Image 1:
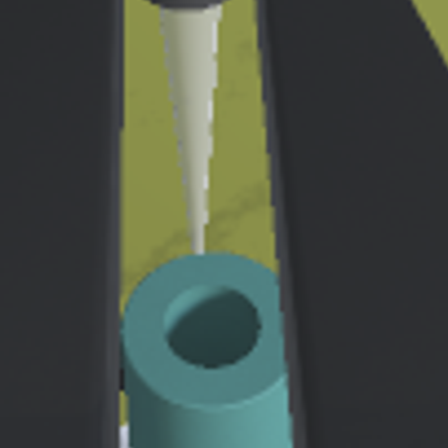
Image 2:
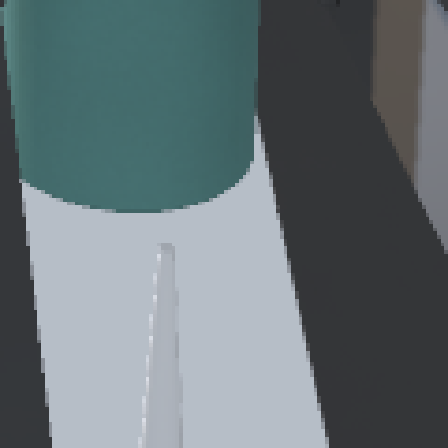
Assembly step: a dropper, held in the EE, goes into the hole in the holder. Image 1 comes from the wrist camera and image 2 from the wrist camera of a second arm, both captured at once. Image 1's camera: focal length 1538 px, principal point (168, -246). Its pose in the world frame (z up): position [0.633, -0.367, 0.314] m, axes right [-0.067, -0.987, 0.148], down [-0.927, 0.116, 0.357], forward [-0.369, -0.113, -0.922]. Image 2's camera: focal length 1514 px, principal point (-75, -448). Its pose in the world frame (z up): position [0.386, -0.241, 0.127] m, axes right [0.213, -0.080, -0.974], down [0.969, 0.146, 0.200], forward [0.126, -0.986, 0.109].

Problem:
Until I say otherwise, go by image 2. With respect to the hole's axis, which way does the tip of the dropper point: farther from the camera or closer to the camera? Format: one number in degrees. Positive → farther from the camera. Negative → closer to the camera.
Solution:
0

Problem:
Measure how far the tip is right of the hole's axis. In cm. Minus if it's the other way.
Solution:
+0.49

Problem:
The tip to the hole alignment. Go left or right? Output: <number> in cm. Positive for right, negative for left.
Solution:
-0.49
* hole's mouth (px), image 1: (211, 325)
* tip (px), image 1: (197, 250)
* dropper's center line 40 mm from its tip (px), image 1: (190, 55)
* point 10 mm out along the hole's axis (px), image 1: (210, 282)
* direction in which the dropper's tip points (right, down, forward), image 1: [0.03, 0.83, 0.56]
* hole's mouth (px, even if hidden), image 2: (120, 139)
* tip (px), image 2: (166, 247)
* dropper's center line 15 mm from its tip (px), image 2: (163, 378)
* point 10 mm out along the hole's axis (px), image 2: (119, 228)
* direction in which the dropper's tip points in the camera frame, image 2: [0.00, -0.99, -0.15]
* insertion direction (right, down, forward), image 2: [0.00, -0.99, -0.15]
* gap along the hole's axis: 1.12 cm
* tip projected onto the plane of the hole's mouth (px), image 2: (169, 147)
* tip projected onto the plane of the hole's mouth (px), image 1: (199, 298)
